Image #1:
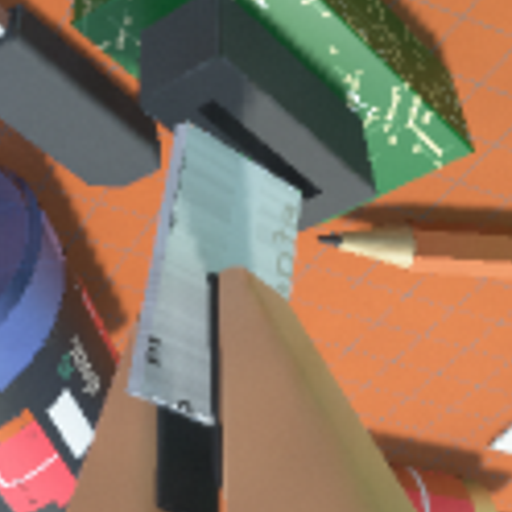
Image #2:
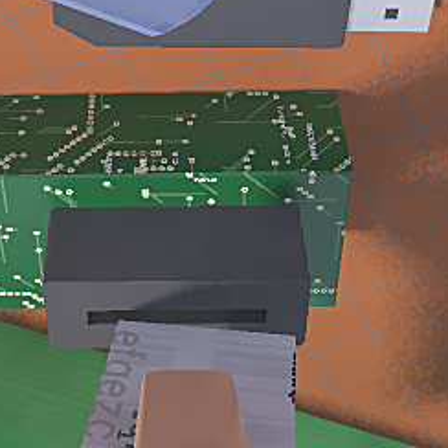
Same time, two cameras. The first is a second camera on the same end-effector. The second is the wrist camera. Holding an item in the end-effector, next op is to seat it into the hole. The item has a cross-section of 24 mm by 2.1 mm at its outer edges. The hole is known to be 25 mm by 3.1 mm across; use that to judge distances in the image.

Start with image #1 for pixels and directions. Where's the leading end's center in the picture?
(241, 158)
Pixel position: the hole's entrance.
(261, 152)
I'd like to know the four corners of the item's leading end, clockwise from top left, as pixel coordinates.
(176, 123), (189, 120), (301, 191), (289, 192)
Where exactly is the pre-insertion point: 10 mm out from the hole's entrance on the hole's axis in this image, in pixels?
(267, 213)
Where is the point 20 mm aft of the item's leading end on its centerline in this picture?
(219, 313)
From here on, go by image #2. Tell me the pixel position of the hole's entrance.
(176, 317)
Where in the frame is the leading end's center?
(205, 333)
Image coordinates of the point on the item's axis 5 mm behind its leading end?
(202, 356)
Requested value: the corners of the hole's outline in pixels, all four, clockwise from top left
(86, 310), (267, 309), (266, 323), (87, 324)
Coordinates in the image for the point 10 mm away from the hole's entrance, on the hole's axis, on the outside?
(178, 380)
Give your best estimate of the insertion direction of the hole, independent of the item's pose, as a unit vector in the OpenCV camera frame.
[0.02, -0.60, 0.80]
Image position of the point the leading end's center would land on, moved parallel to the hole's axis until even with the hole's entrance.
(204, 313)
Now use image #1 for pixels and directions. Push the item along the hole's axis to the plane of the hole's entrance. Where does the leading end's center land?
(240, 139)
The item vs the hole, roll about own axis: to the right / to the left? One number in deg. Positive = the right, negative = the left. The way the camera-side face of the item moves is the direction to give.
0
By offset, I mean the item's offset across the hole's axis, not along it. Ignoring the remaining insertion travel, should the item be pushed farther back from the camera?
Yes.
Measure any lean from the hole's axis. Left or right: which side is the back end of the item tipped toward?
Left
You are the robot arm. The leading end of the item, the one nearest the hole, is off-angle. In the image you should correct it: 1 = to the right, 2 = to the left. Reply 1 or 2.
2
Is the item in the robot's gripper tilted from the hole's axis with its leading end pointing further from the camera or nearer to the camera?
Nearer
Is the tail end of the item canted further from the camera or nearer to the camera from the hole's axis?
Further
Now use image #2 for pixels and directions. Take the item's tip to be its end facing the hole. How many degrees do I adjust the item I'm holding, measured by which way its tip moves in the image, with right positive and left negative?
-7°
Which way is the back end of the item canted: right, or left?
It's canted left.
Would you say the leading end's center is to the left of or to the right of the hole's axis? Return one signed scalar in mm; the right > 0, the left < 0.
+4
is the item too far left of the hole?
no
